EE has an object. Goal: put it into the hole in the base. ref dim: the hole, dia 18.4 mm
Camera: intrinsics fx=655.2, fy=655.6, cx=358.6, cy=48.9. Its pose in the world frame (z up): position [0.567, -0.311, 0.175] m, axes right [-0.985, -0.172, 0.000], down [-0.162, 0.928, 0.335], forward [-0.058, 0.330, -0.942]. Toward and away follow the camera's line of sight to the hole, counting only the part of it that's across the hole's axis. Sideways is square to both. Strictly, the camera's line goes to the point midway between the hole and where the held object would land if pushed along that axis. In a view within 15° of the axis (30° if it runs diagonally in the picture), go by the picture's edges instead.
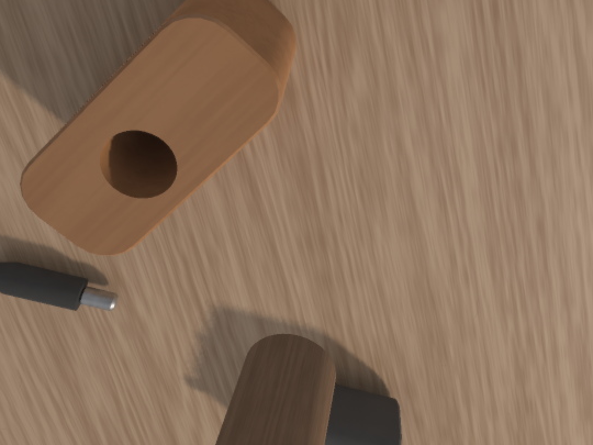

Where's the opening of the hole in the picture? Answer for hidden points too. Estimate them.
(138, 165)

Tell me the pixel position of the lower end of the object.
(291, 367)

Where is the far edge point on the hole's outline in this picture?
(128, 196)

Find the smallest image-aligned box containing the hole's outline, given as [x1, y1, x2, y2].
[99, 130, 177, 198]

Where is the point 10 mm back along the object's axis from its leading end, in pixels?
(277, 418)

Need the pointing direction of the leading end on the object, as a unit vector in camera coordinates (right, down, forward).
[0.11, -0.32, 0.94]

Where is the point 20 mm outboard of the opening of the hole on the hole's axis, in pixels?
(108, 213)

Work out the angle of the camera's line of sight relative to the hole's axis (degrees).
34

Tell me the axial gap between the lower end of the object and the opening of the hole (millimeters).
53

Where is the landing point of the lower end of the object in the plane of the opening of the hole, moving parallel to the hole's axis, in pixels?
(312, 195)

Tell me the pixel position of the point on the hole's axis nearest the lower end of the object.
(35, 327)

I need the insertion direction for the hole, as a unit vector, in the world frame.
[0.00, 0.00, -1.00]

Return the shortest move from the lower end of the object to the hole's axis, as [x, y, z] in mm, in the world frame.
[41.9, -1.1, 0.0]

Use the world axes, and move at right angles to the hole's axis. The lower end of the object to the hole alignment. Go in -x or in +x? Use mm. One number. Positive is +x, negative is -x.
42

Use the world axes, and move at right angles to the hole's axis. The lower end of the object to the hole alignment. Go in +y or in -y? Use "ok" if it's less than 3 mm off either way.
ok

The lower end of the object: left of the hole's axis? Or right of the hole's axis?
Right
